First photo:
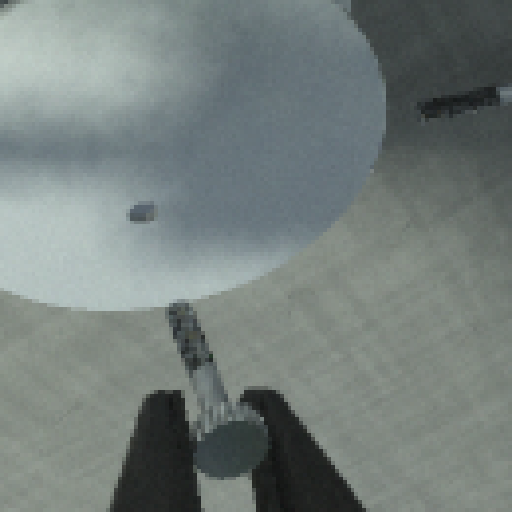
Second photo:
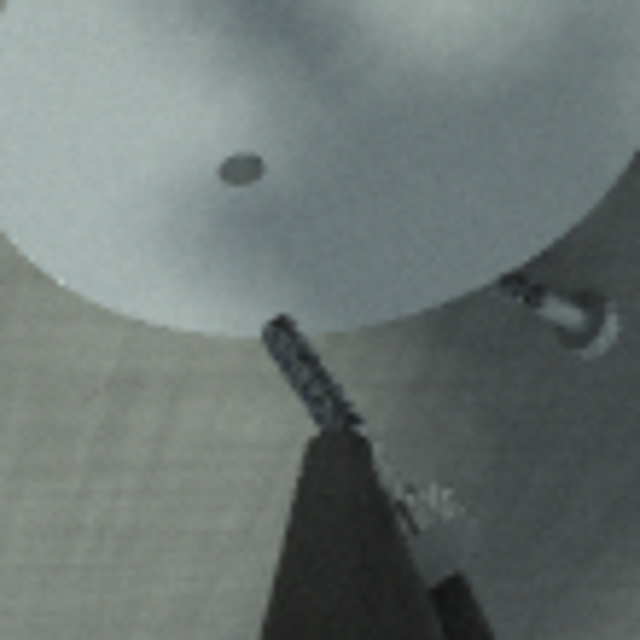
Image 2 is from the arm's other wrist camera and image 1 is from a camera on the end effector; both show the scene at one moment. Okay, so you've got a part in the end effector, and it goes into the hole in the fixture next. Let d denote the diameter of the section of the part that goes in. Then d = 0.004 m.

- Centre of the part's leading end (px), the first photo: (179, 311)
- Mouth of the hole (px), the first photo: (143, 212)
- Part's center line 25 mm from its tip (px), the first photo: (222, 425)
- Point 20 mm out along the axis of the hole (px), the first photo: (166, 318)
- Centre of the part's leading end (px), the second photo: (278, 330)
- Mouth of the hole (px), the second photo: (241, 169)
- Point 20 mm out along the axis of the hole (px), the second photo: (271, 329)
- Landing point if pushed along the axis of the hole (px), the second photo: (249, 182)
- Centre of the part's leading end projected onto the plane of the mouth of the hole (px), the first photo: (156, 213)
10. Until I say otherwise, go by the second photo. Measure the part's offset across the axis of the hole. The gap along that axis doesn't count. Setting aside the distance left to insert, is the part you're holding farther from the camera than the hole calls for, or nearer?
Farther
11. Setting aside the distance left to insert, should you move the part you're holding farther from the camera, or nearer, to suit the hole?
Nearer
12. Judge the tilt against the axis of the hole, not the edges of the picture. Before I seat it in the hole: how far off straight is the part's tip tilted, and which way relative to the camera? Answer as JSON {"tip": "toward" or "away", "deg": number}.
{"tip": "away", "deg": 9}
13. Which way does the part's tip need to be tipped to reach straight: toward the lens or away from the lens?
Toward the lens, by 9°.
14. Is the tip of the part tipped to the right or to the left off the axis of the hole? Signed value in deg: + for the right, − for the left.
-18
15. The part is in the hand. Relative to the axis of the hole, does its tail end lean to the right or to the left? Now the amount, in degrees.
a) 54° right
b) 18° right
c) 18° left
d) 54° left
b
